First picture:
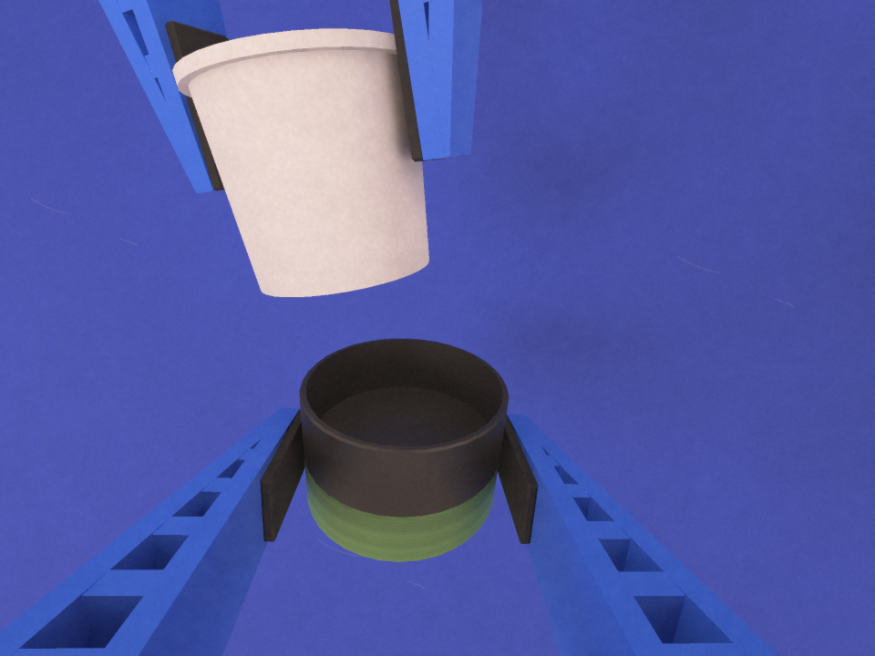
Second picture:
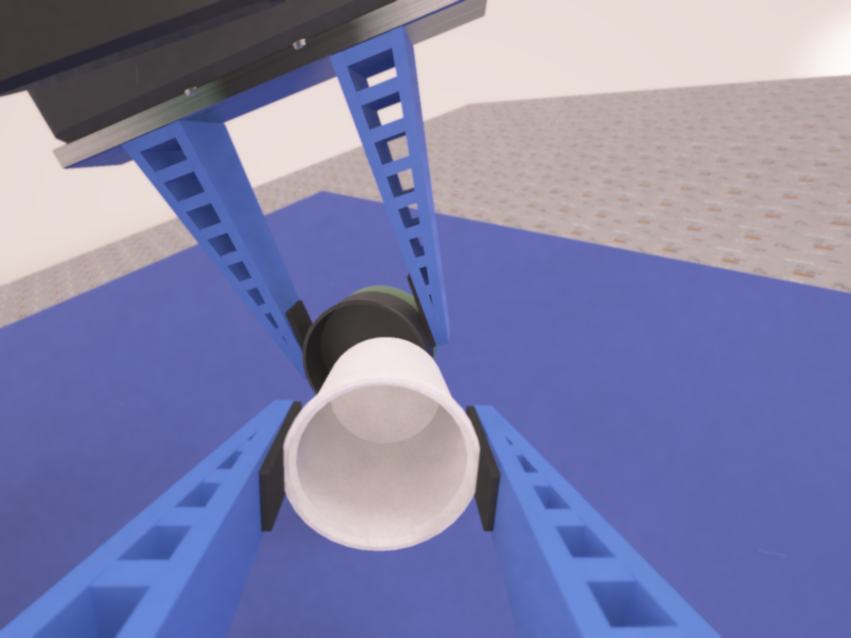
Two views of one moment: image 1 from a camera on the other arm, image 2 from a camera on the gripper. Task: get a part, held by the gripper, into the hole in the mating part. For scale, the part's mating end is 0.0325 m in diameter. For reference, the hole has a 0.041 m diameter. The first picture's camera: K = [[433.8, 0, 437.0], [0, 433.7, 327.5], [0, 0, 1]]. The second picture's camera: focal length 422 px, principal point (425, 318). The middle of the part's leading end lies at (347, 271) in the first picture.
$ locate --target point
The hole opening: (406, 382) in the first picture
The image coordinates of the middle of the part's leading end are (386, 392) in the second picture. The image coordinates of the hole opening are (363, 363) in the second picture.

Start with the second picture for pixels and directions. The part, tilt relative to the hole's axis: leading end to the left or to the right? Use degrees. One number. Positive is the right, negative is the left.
-11.8
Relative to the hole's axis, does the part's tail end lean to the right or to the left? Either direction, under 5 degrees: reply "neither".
right
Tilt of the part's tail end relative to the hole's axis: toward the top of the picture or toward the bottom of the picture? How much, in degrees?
down, 1.0 degrees
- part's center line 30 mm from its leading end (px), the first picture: (311, 101)
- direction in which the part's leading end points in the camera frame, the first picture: [0.13, 0.93, 0.35]
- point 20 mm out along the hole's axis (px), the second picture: (344, 387)
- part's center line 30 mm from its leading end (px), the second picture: (383, 454)
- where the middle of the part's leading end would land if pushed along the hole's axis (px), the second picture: (401, 364)
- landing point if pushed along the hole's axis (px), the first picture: (349, 372)
